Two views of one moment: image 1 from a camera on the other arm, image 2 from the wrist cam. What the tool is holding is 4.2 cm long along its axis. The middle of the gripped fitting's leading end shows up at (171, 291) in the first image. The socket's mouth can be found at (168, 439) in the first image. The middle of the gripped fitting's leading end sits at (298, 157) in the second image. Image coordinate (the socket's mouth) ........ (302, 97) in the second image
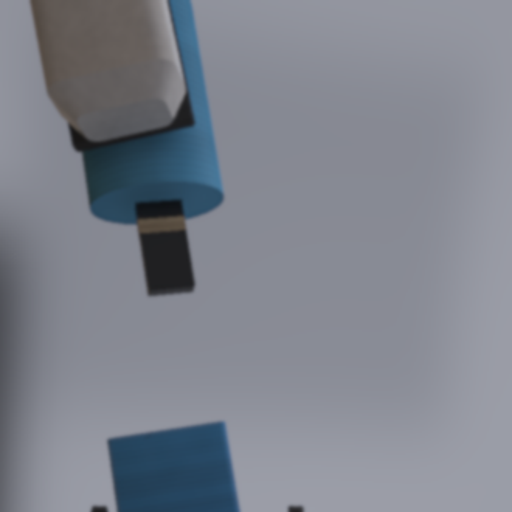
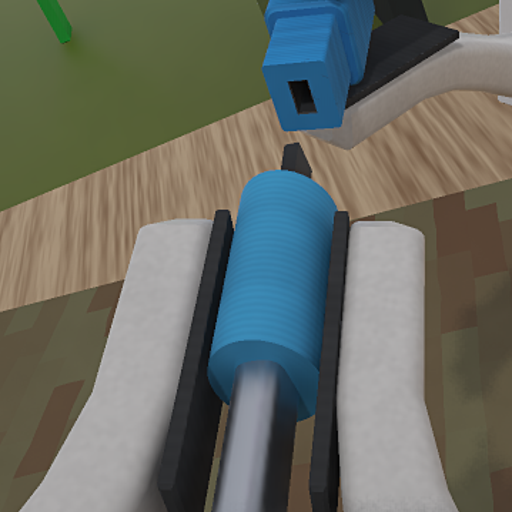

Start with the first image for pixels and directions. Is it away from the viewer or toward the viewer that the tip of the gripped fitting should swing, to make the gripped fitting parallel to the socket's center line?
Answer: Toward
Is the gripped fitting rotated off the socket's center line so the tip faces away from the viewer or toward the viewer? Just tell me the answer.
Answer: Away
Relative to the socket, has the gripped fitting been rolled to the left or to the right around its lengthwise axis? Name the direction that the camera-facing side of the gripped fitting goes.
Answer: Right
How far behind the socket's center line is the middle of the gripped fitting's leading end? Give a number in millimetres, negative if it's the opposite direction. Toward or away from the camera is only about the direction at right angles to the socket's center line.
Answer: -2
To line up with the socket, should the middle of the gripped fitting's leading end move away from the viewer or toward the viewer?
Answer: Away
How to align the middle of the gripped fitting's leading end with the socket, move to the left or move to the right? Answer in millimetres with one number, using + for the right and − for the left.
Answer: -2
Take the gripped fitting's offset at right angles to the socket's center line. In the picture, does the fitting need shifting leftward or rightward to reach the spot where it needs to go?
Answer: It needs shifting leftward.
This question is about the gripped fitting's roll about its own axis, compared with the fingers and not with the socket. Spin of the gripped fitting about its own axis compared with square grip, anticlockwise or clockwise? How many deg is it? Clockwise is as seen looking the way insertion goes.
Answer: Anticlockwise, 15°
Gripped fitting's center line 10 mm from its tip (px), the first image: (155, 184)
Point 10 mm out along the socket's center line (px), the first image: (152, 331)
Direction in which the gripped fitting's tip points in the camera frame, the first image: [0.18, 0.97, -0.16]
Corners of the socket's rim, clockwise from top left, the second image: (288, 82), (306, 80), (315, 112), (298, 113)
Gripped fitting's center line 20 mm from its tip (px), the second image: (277, 312)
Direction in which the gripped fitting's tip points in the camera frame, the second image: [0.00, -0.67, 0.74]
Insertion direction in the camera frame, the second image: [0.07, -0.68, 0.73]
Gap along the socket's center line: 13 mm
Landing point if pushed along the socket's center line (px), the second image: (316, 80)
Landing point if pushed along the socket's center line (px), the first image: (193, 429)
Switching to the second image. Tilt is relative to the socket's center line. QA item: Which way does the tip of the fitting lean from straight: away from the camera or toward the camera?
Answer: The tip leans 2° away from the camera.
